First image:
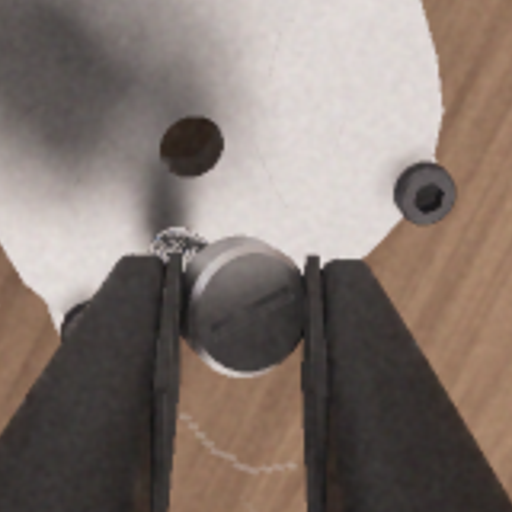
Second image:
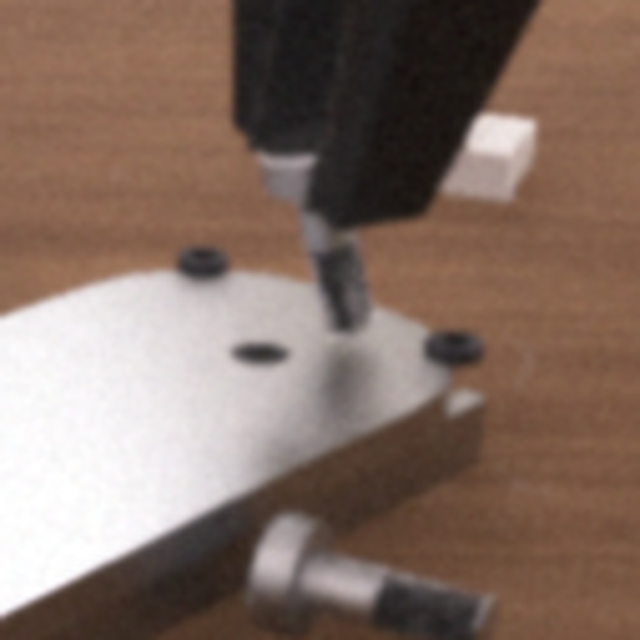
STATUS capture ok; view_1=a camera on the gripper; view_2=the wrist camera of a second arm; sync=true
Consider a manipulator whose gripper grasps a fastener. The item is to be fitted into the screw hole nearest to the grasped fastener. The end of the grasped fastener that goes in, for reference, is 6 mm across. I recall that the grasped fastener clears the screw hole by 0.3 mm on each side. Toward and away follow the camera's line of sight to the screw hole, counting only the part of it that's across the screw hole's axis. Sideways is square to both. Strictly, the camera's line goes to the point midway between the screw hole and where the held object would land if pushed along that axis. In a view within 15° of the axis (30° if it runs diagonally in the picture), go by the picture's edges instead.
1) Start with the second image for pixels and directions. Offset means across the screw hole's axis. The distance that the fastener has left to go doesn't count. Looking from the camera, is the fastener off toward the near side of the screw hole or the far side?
Far side
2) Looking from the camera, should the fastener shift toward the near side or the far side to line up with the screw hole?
Near side
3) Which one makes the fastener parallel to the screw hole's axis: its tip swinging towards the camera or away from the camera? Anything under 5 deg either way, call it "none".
none
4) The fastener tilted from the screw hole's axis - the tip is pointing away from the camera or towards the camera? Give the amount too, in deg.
Away, 3 deg
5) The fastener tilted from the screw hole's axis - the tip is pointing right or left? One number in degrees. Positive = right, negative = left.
+15
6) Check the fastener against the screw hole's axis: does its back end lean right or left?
Left
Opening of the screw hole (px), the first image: (192, 147)
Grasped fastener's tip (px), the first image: (175, 255)
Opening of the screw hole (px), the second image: (259, 353)
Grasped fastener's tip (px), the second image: (350, 325)
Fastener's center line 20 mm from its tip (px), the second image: (312, 159)
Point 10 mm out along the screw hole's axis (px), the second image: (262, 268)
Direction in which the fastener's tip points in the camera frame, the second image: [0.23, 0.86, 0.45]
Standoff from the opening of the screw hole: 2.2 mm
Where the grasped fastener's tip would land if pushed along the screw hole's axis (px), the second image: (349, 343)
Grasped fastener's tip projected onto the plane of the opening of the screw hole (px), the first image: (171, 245)
